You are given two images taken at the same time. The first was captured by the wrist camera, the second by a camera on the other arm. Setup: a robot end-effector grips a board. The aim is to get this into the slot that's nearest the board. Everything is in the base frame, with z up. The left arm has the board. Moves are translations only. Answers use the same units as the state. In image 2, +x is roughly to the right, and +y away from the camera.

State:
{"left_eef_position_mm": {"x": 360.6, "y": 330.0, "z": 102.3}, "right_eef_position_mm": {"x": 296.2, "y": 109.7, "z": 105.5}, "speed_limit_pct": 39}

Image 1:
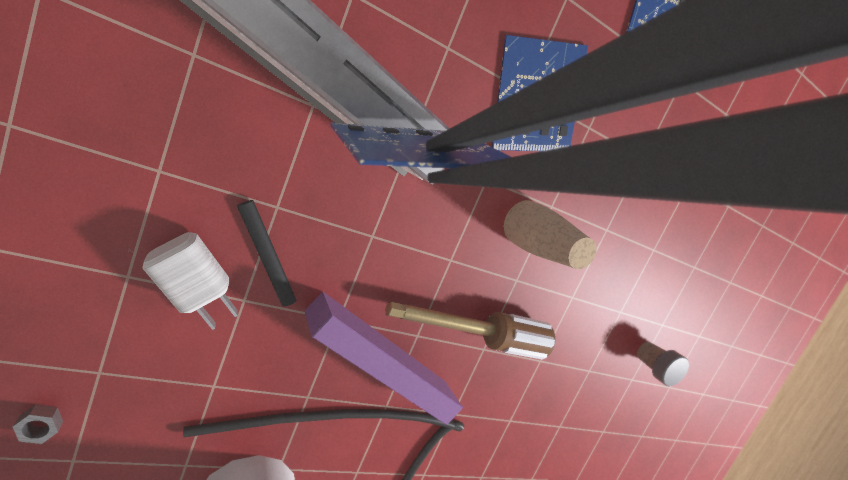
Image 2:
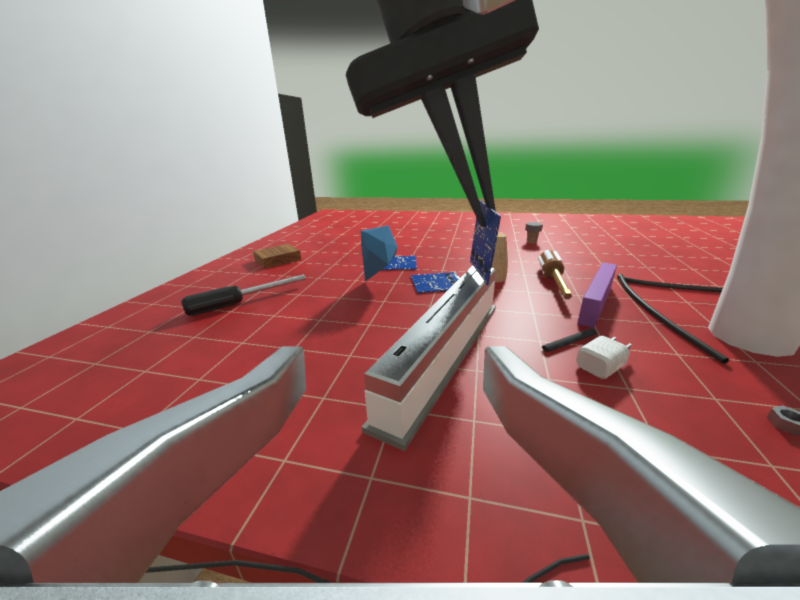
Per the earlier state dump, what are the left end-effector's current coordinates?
{"x": 360.6, "y": 330.0, "z": 102.3}
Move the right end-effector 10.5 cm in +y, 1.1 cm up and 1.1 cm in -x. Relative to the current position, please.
{"x": -11.0, "y": 105.0, "z": 11.0}
